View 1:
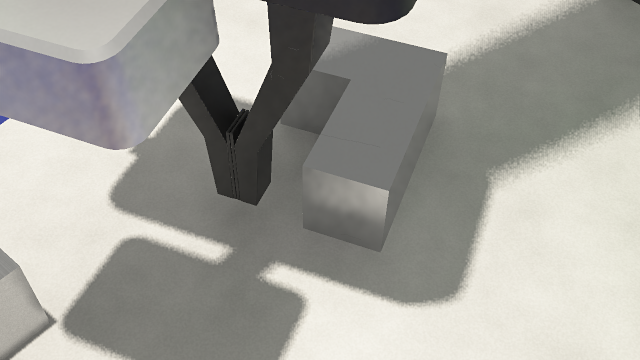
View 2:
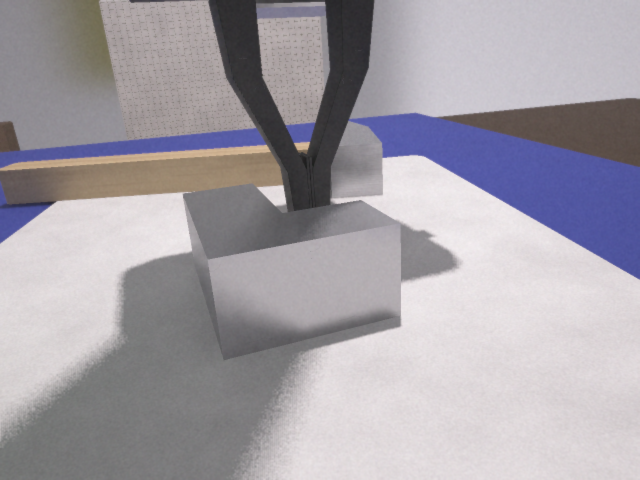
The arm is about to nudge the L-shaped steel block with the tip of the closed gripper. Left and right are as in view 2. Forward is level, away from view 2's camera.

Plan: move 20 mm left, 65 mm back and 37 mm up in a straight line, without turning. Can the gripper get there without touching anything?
No
